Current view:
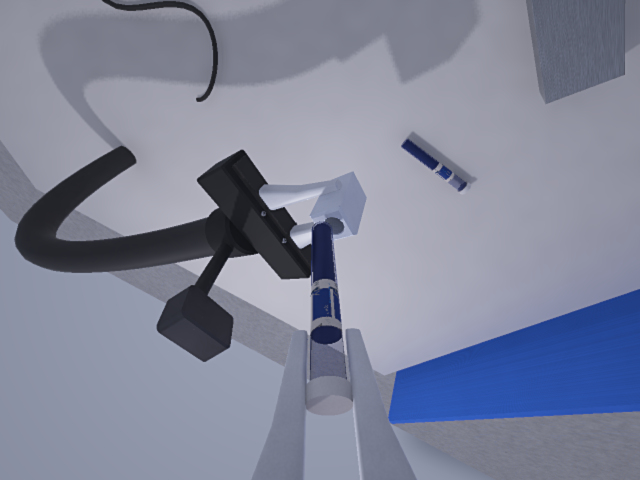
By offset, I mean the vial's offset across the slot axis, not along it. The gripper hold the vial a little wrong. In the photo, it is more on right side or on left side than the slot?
Left side

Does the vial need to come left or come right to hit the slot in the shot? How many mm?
Right, 7.1 mm

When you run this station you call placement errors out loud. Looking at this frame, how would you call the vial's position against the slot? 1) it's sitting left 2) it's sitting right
1

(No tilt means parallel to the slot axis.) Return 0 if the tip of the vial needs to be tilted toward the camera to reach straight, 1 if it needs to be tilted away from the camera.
0

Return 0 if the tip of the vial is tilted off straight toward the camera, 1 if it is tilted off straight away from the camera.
1

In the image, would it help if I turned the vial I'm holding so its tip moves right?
Yes
